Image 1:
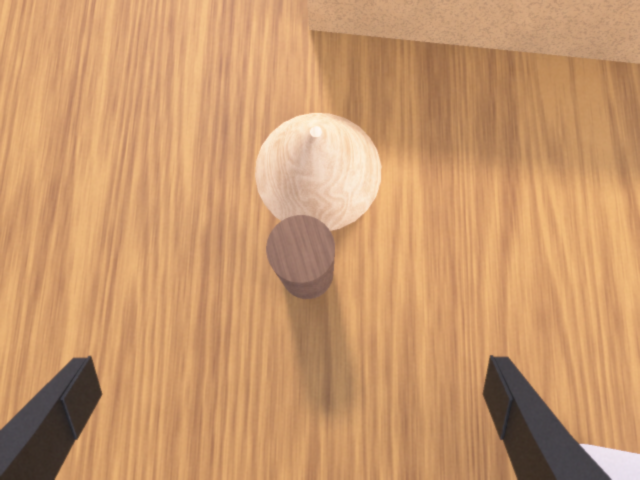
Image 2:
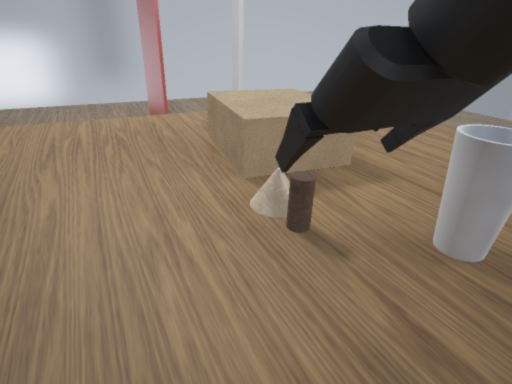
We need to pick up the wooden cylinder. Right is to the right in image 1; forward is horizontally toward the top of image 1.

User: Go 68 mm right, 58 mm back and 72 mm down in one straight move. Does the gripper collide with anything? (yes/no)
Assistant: yes
